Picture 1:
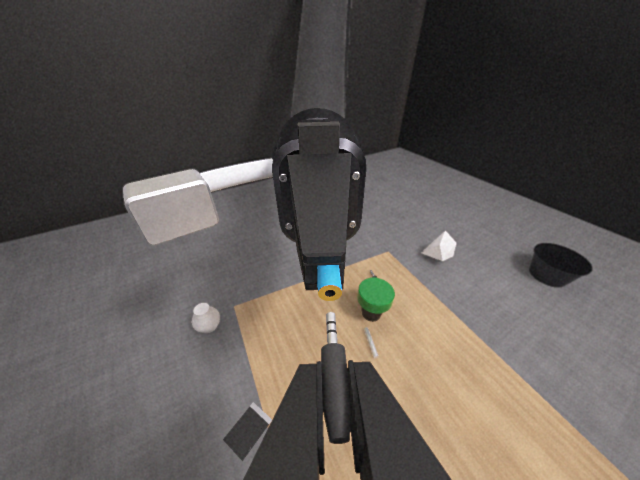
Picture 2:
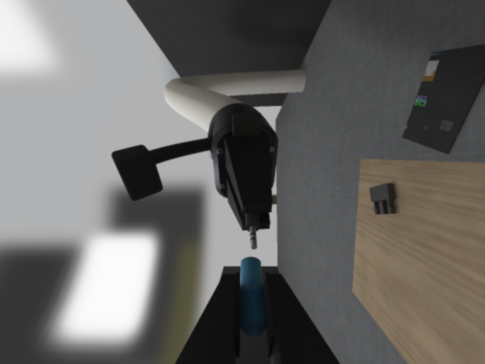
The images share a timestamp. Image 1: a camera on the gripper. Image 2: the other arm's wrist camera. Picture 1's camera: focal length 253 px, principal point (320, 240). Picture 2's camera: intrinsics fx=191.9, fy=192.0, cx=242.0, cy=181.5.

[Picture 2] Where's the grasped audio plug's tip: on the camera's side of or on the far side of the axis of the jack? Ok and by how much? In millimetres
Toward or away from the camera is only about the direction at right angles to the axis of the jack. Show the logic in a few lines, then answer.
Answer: Picture 2: tip at (253, 248), jack at (250, 263)
Picture 1: tip at (330, 313), jack at (330, 293)
Let g be the gap along the axis, d the offset away from picture 2's camera, and s the offset to the right in picture 2
s ≈ 1.9 mm
In picture 2 it looks 7.0 mm out along the axis: 0.83 g - 0.56 d + 0.01 s = 7.0
In picture 1 it looks -0.4 mm across the axis (right is positive): 0.99 d - 0.11 s = -0.4
Solving: g = 8.3 mm, d = -0.2 mm
=> 0.2 mm to the camera's side
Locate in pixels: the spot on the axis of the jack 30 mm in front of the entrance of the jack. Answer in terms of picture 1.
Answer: (335, 370)
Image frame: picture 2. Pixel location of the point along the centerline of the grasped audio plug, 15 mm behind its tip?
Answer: (252, 226)
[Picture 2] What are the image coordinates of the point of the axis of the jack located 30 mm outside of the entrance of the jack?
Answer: (248, 218)
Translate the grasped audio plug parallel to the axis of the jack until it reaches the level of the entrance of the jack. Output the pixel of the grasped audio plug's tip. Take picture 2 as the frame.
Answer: (254, 262)
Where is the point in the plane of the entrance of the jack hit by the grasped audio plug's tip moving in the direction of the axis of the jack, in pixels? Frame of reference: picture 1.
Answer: (329, 296)
